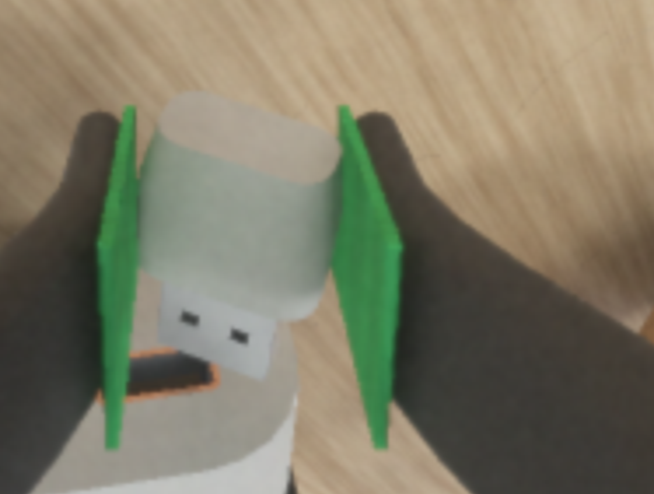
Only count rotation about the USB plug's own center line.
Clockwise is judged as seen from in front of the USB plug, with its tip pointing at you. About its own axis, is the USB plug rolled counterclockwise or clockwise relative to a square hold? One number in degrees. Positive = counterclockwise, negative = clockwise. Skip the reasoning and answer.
21
